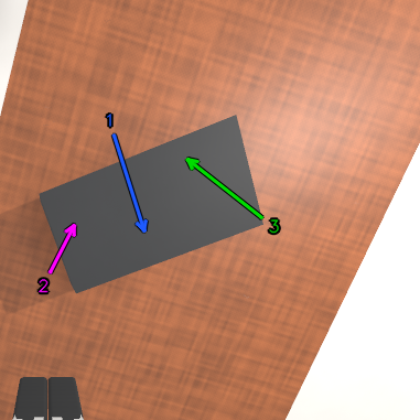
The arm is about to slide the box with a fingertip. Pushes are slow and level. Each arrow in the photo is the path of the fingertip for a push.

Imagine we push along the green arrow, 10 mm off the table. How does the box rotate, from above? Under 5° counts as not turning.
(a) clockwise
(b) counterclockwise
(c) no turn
b
